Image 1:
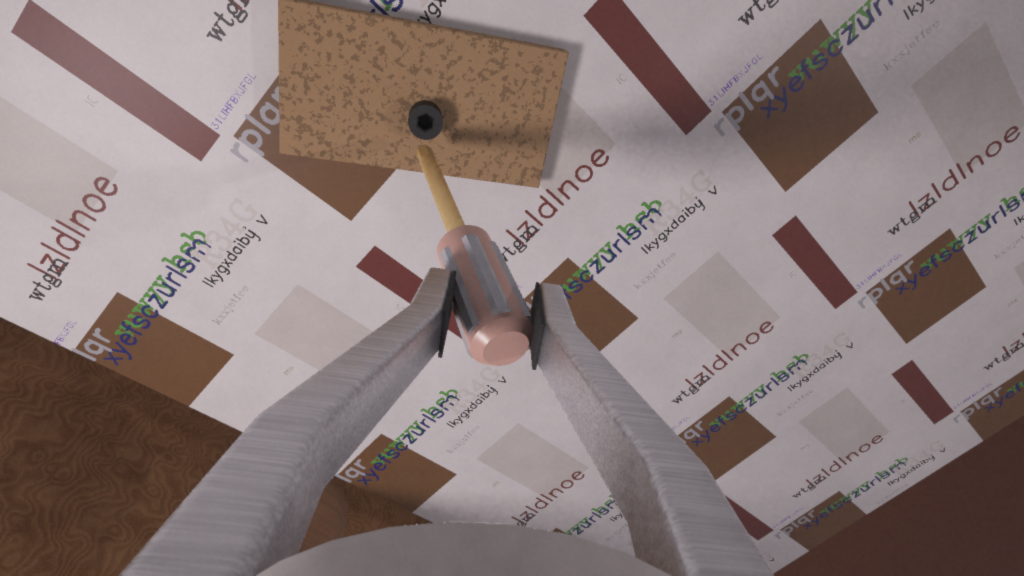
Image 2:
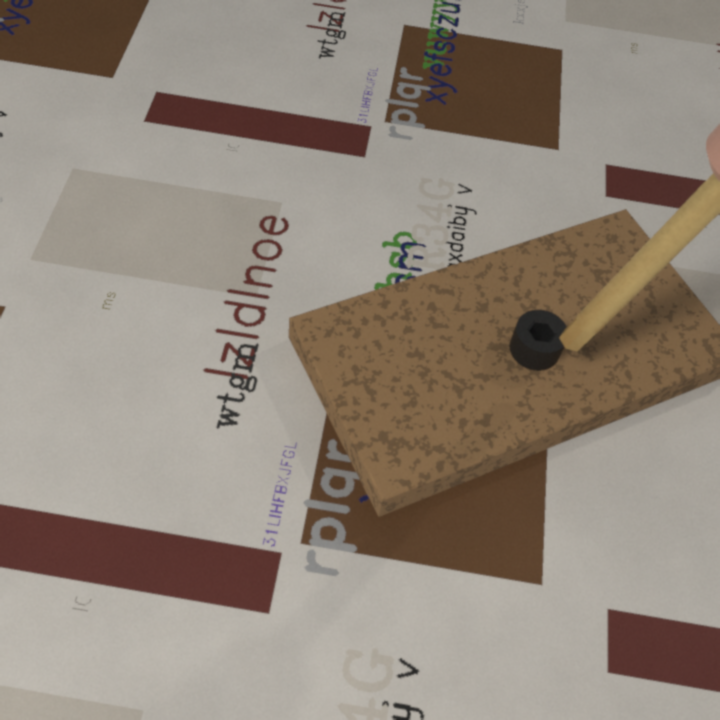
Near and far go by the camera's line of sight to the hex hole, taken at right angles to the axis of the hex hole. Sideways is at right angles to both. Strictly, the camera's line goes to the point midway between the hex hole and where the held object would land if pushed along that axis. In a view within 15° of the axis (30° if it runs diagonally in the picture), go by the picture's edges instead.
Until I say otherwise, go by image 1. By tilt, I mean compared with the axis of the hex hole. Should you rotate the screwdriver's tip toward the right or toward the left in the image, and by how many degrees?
Toward the right, 10°

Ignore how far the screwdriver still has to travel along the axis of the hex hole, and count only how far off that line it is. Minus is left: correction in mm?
1.0 mm

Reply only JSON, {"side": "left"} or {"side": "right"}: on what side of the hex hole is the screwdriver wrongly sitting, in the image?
{"side": "left"}

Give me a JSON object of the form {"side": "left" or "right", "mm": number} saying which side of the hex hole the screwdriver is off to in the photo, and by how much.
{"side": "left", "mm": 1.0}

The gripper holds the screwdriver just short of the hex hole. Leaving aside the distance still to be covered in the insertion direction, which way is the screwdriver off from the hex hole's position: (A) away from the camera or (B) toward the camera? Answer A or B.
A

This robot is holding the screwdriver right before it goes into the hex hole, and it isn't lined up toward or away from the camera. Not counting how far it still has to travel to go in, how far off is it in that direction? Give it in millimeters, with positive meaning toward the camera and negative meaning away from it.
-10.7 mm

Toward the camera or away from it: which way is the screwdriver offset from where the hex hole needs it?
Away

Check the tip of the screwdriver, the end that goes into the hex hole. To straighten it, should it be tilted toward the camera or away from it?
Away from it

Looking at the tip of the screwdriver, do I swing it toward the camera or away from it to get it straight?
Away
